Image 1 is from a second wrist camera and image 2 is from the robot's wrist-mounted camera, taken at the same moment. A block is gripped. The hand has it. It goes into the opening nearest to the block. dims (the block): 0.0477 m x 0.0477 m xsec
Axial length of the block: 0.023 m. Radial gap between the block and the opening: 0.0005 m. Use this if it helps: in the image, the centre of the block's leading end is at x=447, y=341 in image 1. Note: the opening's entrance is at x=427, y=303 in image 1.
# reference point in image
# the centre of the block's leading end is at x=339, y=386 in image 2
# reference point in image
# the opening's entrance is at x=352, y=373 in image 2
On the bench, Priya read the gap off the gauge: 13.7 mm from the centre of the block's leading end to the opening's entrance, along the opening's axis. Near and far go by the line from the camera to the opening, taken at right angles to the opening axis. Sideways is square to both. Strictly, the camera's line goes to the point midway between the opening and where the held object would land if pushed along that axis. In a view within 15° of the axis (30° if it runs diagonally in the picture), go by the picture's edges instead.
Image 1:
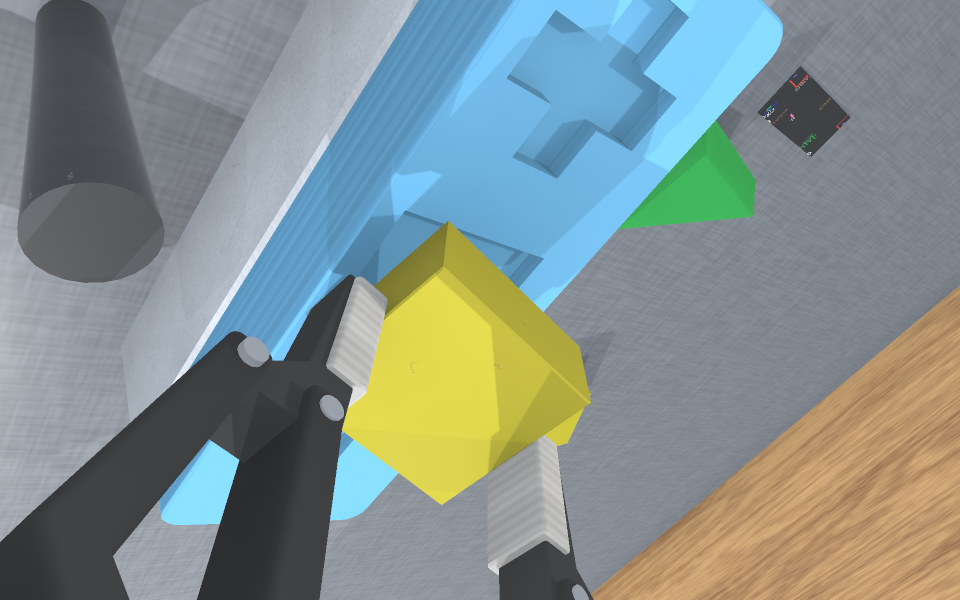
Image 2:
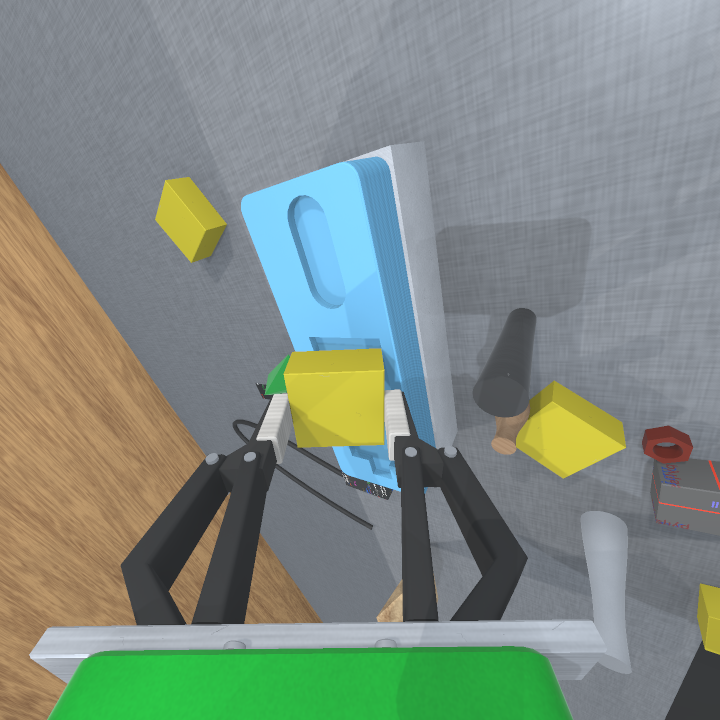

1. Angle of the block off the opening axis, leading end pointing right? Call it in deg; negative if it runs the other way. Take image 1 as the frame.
17

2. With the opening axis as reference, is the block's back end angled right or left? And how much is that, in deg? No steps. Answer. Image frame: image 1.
Left, 17°

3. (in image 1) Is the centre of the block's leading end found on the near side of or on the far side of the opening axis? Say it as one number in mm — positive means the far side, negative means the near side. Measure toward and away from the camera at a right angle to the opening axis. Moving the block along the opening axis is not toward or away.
0.2

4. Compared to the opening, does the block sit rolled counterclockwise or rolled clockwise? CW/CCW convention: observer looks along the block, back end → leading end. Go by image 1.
Clockwise

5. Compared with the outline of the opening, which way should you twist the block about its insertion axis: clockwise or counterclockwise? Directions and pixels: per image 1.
Twist it counterclockwise.

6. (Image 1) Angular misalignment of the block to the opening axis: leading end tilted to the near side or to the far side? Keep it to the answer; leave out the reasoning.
Far side

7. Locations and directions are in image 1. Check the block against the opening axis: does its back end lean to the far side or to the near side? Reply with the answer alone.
Near side
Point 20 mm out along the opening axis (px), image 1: x=455, y=360
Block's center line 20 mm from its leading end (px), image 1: x=443, y=390
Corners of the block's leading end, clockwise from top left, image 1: x=314, y=337, x=448, y=219, x=579, y=345, x=446, y=442
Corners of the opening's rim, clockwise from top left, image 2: x=308, y=336, x=379, y=338, x=396, y=410, x=331, y=400
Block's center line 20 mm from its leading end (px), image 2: x=337, y=408
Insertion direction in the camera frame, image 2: [0.49, -0.53, 0.69]
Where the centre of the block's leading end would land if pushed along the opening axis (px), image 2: x=351, y=373
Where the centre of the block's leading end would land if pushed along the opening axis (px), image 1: x=428, y=304

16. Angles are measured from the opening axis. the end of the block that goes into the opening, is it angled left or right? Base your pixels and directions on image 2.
left

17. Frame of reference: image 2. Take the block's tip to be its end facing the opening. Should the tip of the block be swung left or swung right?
It should be swung right.
